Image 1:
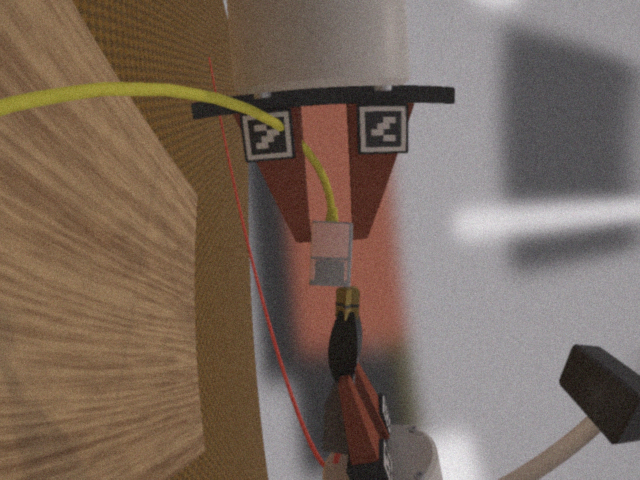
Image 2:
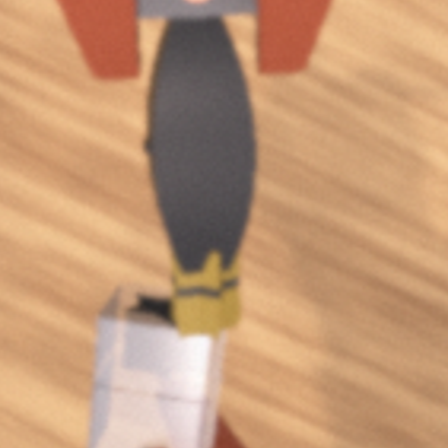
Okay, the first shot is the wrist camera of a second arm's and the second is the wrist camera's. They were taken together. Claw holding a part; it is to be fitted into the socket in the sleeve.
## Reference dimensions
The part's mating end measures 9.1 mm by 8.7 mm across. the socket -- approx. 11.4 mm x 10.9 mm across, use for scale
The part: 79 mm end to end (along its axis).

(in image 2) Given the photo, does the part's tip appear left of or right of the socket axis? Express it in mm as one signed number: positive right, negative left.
+5.5
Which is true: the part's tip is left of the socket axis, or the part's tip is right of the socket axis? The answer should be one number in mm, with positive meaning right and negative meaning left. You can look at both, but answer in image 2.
+5.5
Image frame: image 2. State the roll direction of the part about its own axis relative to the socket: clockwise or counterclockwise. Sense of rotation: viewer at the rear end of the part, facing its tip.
counterclockwise
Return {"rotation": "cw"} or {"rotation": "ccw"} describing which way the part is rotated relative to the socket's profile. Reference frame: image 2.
{"rotation": "ccw"}
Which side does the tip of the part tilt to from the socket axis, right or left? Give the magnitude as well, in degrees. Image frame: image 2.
right, 7°
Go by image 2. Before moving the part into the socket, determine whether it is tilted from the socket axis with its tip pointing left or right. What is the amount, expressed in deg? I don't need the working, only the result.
right, 7°
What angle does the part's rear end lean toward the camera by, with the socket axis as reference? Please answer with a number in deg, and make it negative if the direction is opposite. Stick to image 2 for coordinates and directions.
+1
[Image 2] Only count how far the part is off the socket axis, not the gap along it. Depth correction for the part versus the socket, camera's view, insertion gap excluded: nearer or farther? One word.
farther
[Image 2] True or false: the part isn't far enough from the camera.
True
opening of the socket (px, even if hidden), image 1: (328, 283)
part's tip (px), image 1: (348, 287)
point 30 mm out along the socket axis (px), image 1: (325, 354)
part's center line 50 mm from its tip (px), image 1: (342, 396)
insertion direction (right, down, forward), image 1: [0.05, -1.00, -0.01]
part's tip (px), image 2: (204, 329)
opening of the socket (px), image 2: (166, 307)
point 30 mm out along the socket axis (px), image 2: (187, 94)
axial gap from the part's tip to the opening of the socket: 0.6 mm
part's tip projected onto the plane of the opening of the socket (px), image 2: (204, 333)
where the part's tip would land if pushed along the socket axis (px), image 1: (348, 286)
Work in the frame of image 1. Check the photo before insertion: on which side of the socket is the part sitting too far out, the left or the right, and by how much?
The right, 7.8 mm
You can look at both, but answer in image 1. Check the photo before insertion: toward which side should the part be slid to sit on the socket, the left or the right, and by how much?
The left, 7.8 mm
